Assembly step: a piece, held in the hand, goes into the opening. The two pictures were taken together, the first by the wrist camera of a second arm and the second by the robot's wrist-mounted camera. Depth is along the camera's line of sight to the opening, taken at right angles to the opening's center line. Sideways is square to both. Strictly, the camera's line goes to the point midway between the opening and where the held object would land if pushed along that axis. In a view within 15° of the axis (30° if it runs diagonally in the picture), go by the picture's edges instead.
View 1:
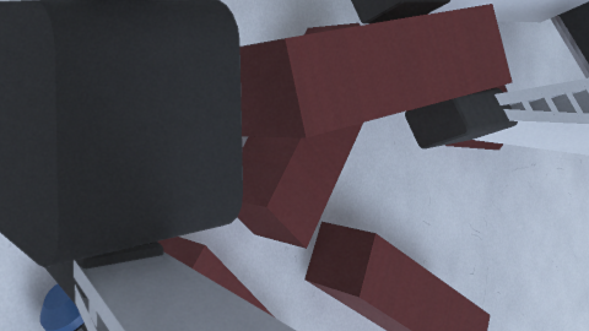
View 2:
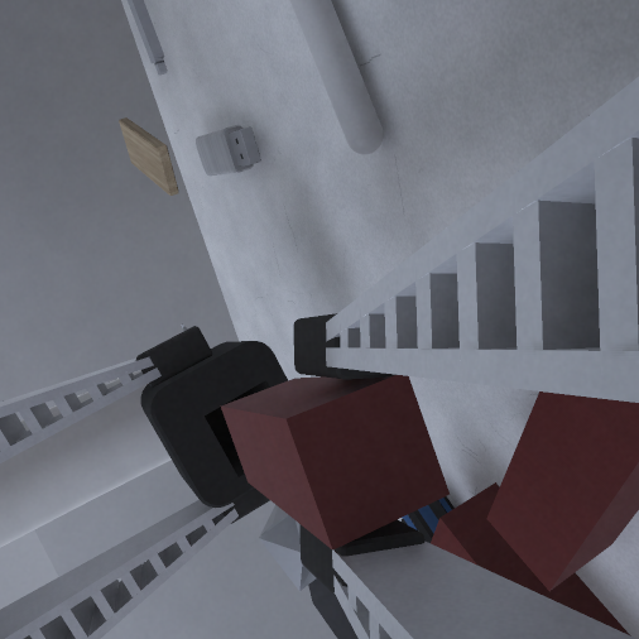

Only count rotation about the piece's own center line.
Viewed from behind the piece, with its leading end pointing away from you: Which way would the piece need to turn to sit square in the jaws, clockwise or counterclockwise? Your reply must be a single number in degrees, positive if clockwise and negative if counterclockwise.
17.3
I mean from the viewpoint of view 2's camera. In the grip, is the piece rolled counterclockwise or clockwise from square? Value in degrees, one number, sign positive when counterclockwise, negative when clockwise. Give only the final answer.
17.3
